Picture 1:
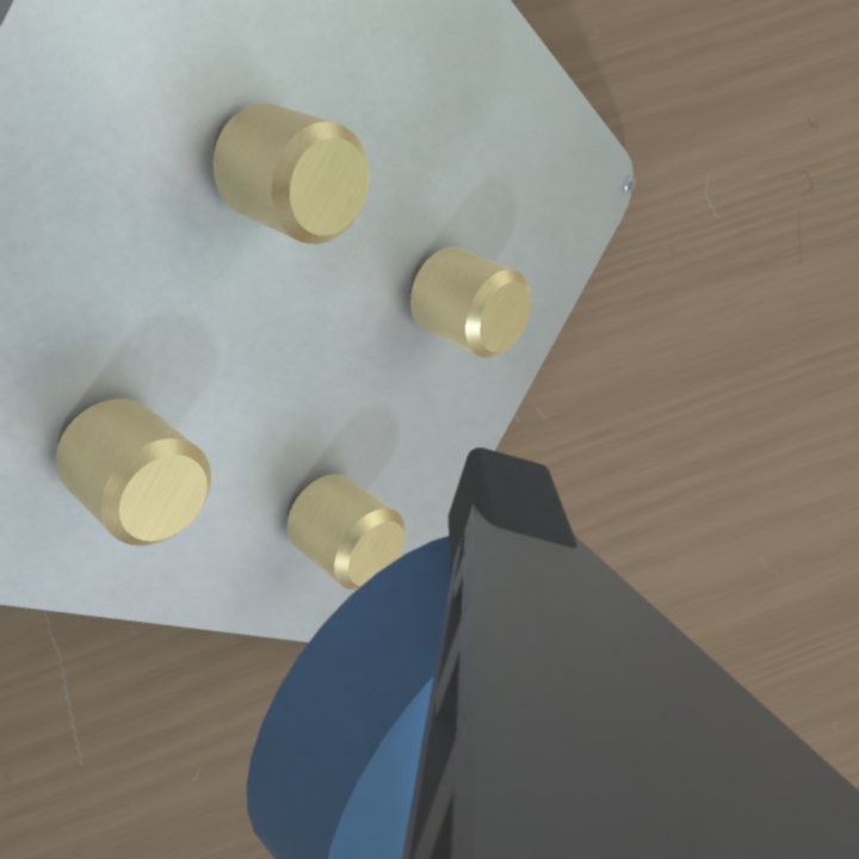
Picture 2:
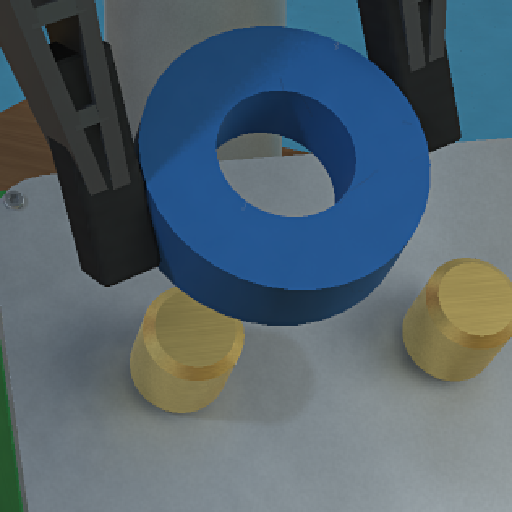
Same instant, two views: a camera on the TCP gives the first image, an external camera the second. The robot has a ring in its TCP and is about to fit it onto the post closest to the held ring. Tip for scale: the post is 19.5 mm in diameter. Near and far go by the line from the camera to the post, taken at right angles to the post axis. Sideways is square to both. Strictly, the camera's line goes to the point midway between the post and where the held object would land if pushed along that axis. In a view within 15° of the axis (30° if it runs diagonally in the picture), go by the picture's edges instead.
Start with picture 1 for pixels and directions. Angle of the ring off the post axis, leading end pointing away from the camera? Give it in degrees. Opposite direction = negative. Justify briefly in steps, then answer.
If it were straight, the ring would be seen about 60° from end-on
It's seen about 60° from end-on
Its tail end leans 60 - 60 = 0°
So: 0
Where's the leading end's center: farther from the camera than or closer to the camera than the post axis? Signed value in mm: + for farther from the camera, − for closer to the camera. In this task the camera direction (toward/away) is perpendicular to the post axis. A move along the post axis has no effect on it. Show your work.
Picture 1: leading end at (406, 696), post at (164, 498)
Picture 2: leading end at (267, 193), post at (195, 328)
Let g be the gap along the axis, d the offset away from picture 1's camera, and s the offset downward in picture 1
s ≈ -1.7 mm
In picture 1 it looks 37.8 mm out along the axis: 0.66 g + 0.76 d + 0.01 s = 37.8
In picture 2 it looks 24.3 mm out along the axis: 0.42 g - 0.89 d - 0.18 s = 24.3
Solving: g = 57.2 mm, d = 0.1 mm
So: 0.1
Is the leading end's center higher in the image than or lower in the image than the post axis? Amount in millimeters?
1.7 mm higher
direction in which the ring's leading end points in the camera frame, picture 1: [-0.68, -0.40, 0.62]
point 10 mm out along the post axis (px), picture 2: (205, 306)
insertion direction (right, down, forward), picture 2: [-0.19, 0.51, 0.84]
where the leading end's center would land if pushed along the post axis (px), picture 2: (204, 331)
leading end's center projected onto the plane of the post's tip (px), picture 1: (173, 491)
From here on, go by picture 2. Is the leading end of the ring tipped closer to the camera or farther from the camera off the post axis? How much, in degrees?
0°
